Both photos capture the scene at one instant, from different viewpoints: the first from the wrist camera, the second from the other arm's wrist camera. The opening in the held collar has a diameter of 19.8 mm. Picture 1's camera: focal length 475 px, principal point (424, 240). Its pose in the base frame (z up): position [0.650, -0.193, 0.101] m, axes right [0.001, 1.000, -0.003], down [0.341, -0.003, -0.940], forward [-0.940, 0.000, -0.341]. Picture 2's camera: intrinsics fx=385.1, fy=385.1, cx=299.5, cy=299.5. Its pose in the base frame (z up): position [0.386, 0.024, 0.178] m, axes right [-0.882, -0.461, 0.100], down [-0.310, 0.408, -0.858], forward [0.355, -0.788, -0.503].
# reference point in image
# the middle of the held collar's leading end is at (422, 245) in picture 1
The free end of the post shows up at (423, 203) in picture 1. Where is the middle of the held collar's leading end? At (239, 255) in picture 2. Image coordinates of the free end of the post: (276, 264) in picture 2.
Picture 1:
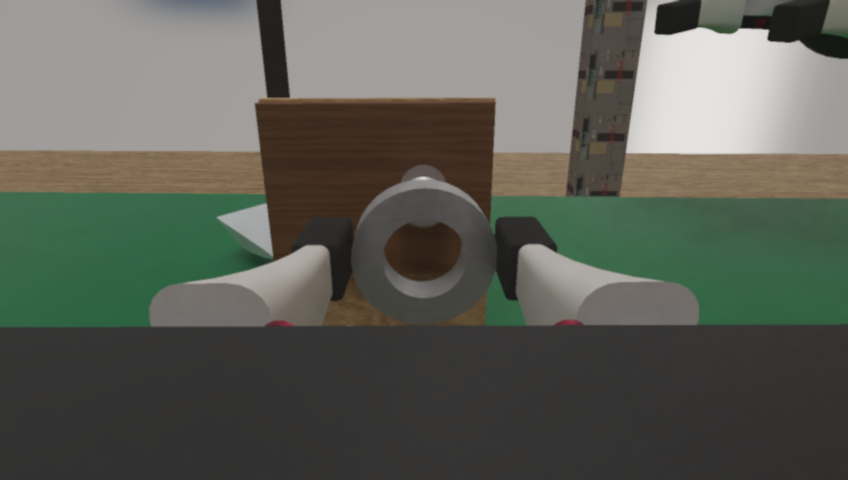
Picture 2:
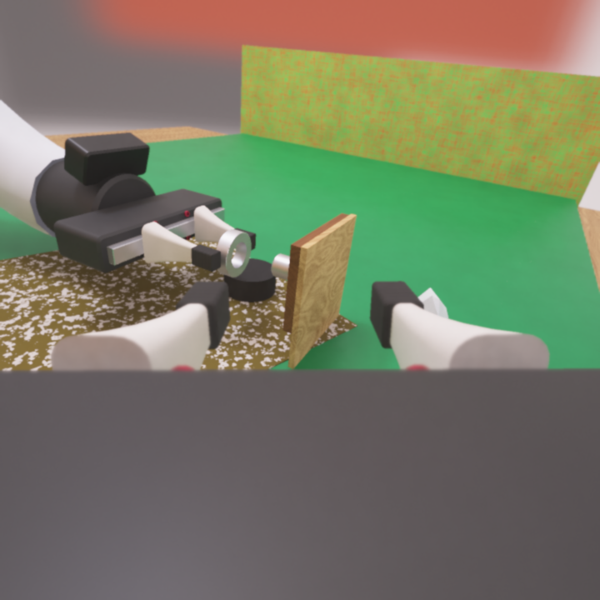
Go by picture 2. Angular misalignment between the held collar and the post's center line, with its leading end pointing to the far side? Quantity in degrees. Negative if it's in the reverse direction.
3
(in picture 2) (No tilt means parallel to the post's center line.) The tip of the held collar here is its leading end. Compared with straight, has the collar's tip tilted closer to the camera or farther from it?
Farther from the camera.
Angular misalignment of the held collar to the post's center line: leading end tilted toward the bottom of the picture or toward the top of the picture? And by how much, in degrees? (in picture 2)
1° up
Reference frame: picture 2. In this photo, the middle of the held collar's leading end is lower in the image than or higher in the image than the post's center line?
Lower
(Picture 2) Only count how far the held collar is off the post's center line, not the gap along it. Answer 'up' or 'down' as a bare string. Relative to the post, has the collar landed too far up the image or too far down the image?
down
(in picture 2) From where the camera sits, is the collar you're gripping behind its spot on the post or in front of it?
Behind
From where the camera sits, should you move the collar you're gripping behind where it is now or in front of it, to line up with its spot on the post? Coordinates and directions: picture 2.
In front
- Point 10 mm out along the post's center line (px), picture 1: (423, 212)
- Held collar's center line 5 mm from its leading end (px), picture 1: (423, 252)
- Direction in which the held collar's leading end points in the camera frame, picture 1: [-0.05, -0.33, 0.94]
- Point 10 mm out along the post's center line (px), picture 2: (264, 260)
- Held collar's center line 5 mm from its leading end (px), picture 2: (233, 253)
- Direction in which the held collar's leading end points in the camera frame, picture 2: [0.90, 0.30, -0.31]
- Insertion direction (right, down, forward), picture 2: [0.88, 0.31, -0.35]
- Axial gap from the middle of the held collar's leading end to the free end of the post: 31.8 mm
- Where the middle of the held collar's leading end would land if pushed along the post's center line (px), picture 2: (276, 267)
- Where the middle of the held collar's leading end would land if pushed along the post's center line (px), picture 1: (422, 210)
